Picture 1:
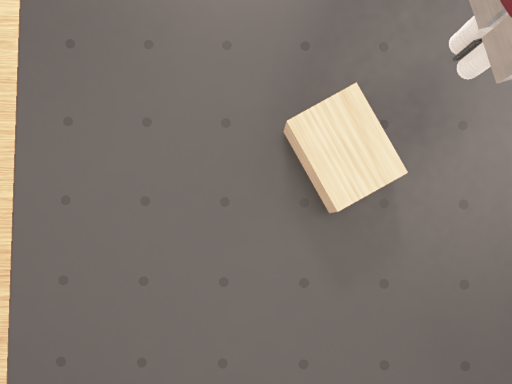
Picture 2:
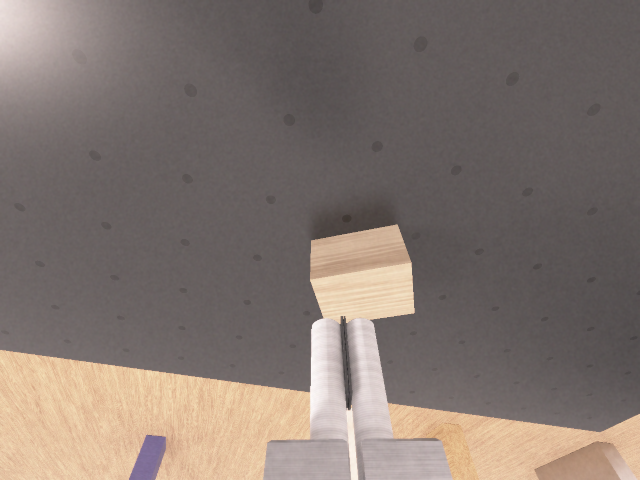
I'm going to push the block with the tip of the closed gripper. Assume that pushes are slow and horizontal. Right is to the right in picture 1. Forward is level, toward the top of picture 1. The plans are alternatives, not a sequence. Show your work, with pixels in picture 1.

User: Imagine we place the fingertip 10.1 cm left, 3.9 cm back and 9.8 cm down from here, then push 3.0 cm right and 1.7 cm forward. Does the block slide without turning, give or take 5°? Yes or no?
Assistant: Center of mass: (342, 150)
Path: (264, 155) to (308, 131)
Looking along the push, its line passes 2.3 cm left of the center of mass.
Pushing on the left turns it clockwise.
Answer: No

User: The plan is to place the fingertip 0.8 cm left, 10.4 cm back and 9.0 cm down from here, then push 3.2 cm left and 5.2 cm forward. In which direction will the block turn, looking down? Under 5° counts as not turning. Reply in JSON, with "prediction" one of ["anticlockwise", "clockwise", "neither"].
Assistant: Center of mass: (342, 150)
Path: (404, 252) to (355, 173)
The line of the push goes through the center of mass.
That leaves almost no lever to turn it.
Answer: {"prediction": "neither"}

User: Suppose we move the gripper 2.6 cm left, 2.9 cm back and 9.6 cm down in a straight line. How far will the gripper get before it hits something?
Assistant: Path of the gripper's tip: (463, 57) to (375, 140)
Height above the table: 10.7 cm to 1.1 cm
After 8.5 cm, a finger hits the block at (388, 140).
Answer: About 8.5 cm

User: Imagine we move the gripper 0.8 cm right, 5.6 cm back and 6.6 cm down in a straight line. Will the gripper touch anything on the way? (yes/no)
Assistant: Path of the gripper's tip: (463, 57) to (439, 175)
Height above the table: 10.7 cm to 4.2 cm
Nothing is in the way.
Answer: no

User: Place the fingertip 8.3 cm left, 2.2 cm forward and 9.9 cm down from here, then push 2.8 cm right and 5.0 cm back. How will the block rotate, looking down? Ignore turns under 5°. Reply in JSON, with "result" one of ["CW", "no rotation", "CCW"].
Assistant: Center of mass: (342, 150)
Path: (290, 66) to (331, 138)
The line of the push goes through the center of mass.
That leaves almost no lever to turn it.
Answer: {"result": "no rotation"}

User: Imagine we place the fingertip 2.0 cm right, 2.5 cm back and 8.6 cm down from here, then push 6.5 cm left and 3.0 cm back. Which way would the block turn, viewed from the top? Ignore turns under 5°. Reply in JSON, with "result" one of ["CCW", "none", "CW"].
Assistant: Center of mass: (342, 150)
Path: (447, 132) to (349, 177)
Looking along the push, its line passes 1.8 cm left of the center of mass.
Pushing on the left turns it clockwise.
Answer: {"result": "CW"}
